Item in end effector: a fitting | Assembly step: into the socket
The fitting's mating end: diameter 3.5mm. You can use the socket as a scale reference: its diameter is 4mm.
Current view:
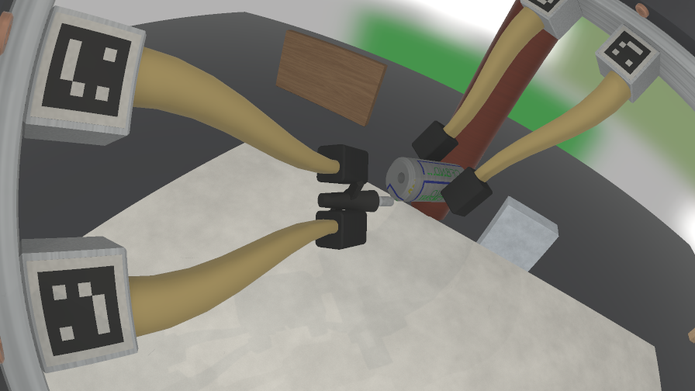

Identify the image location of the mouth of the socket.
(401, 177)
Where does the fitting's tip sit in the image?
(391, 201)
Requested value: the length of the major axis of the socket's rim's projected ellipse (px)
11 px
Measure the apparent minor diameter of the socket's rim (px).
7 px
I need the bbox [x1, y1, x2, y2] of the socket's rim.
[397, 172, 404, 183]
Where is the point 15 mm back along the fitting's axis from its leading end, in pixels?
(356, 200)
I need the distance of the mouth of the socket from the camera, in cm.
11.5 cm
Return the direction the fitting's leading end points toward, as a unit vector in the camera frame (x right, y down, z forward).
[0.84, 0.02, 0.54]
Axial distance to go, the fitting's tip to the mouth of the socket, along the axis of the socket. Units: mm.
2.1 mm
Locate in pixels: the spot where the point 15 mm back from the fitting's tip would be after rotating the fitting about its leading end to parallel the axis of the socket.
(356, 200)
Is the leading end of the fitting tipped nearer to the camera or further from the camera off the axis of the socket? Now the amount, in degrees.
0.0 degrees
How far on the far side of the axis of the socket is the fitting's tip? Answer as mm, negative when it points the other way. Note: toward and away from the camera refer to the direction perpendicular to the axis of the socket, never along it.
2.6
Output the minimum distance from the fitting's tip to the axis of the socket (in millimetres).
8.9 mm
